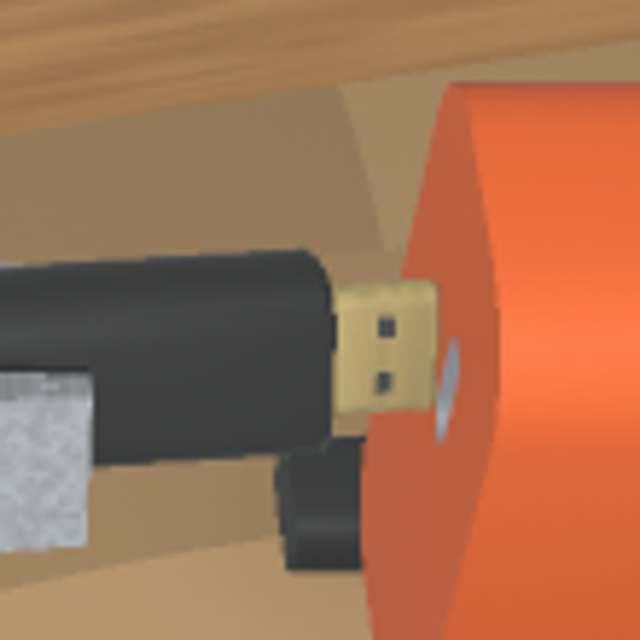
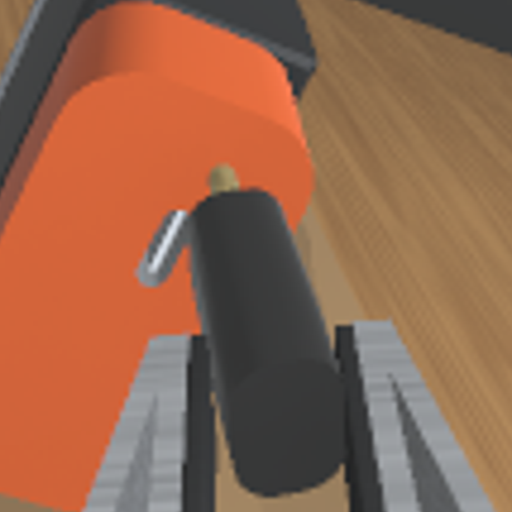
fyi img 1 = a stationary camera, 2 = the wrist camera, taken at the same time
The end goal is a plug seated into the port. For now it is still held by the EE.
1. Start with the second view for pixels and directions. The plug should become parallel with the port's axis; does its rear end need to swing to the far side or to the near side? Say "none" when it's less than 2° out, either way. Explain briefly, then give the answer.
If it were straight, the plug would be seen about 32° from end-on
It's seen about 33° from end-on
Its rear end leans 33 - 32 = 1° to the far side, so its tip points to the near side
Answer: none

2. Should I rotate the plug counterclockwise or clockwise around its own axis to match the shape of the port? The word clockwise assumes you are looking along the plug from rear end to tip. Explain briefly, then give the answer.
Across its tip, its midline runs from (210, 204) to (237, 200)
Matched to the port, that would run from (211, 198) to (235, 205)
So it's rolled about 29° counterclockwise
Answer: Clockwise

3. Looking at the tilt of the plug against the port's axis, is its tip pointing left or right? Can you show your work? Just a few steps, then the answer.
Tip at (223, 202)
20 mm back along its center line: (264, 344)
If it were straight, that would be at (239, 344)
The difference has a component of 24.9 px right
At about 13.22 px/mm, that's 24.9 / 13.22 = 1.9 mm
Its rear end leans asin(1.9 / 20) = 5° that way, so its tip points left
Answer: Left

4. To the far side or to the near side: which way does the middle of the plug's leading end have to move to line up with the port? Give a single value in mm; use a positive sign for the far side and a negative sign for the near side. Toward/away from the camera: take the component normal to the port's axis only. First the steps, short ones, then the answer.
The second view: tip at (223, 202), port at (165, 248)
The first view: tip at (433, 343), port at (446, 390)
Let g be the gap along the axis, d the offset away from the second view's camera, and s the offset to the right in the second view
s ≈ 5.7 mm
In the second view it looks -3.9 mm out along the axis: 0.56 g + 0.83 d - 0.04 s = -3.9
In the first view it looks 0.7 mm out along the axis: 0.98 g + 0.08 d - 0.17 s = 0.7
Solving: g = 2.2 mm, d = -5.9 mm
Answer: 5.9
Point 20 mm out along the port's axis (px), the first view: (121, 393)
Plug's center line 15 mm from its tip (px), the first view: (186, 358)
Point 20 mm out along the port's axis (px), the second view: (168, 396)
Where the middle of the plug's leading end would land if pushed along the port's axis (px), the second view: (222, 189)
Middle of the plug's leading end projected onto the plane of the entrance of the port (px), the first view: (470, 343)

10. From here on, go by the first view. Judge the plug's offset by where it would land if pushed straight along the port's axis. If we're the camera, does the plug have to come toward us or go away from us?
away from us

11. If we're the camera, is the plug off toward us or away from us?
toward us
